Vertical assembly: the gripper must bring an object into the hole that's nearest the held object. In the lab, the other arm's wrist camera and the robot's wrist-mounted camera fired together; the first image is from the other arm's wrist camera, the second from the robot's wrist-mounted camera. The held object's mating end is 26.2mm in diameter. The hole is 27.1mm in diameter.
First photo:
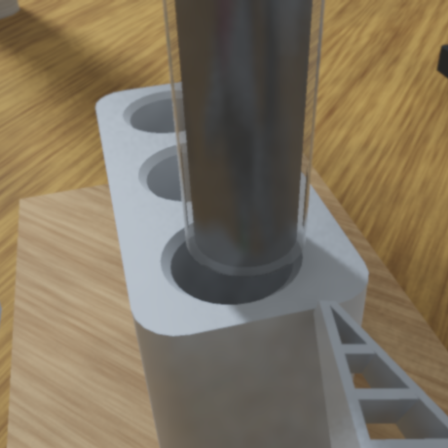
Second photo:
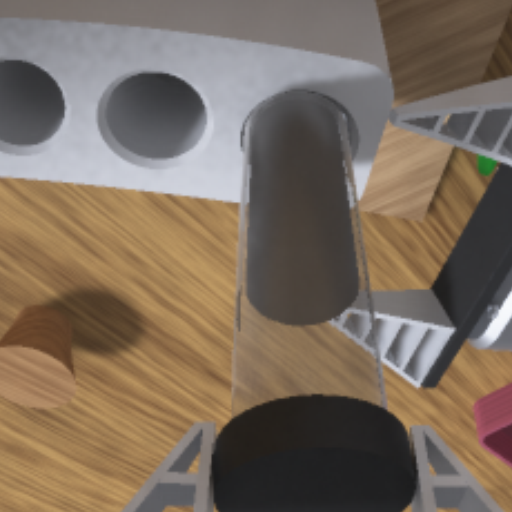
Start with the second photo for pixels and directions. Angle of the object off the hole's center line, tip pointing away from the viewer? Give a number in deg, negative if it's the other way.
0
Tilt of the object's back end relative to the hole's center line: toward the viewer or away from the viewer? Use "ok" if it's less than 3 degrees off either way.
ok
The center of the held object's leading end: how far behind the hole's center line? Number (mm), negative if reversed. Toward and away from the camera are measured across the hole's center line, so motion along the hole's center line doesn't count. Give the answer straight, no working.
-4.0
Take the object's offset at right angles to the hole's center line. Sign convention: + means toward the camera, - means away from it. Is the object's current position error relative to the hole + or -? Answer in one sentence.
The error is +.
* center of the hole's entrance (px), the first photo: x=230, y=255
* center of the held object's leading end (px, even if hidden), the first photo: x=245, y=239
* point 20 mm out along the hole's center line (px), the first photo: x=227, y=177
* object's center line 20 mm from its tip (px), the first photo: x=244, y=161
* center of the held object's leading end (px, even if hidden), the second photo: x=295, y=133
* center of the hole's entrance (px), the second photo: x=299, y=141
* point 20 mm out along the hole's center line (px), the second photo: x=298, y=186
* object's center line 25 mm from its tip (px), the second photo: x=298, y=191
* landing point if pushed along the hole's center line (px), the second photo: x=296, y=128
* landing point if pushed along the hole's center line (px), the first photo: x=245, y=247
